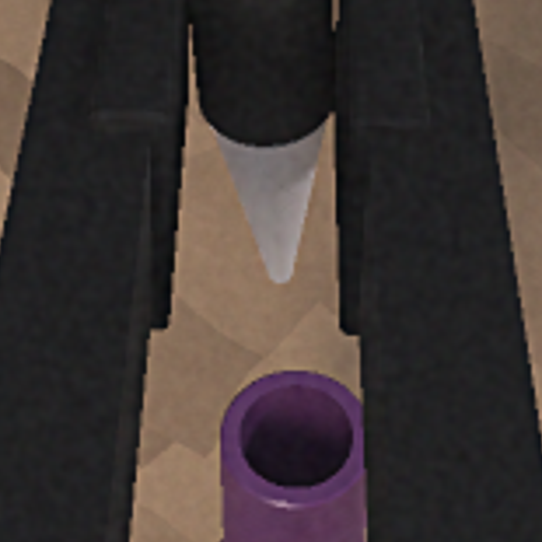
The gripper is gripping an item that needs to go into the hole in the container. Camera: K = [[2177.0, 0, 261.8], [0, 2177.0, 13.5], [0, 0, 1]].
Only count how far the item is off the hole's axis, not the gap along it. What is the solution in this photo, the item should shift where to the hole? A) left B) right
B
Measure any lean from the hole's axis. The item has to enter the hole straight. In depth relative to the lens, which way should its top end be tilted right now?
Toward the lens
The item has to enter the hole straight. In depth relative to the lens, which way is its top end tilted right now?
Away from the lens
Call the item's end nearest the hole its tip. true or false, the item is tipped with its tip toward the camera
true
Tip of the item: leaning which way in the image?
Right
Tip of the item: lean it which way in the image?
Left
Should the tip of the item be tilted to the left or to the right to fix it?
The tip should be tilted to the left.
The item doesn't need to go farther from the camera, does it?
No, it doesn't.
